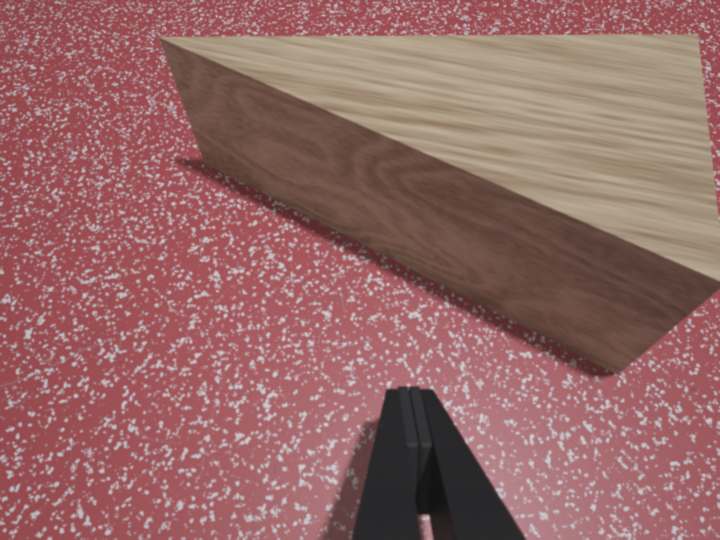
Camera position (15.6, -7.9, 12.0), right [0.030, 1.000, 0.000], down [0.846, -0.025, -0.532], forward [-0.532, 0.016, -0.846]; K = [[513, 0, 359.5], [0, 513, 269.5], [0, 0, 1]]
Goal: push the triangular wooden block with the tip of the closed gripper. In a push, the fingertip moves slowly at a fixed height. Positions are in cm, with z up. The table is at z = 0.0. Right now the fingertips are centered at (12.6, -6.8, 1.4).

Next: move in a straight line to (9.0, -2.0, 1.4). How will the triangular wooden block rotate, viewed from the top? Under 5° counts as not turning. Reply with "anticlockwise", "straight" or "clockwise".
anticlockwise

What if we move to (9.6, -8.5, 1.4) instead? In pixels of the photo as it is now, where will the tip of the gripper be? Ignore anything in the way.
(325, 292)
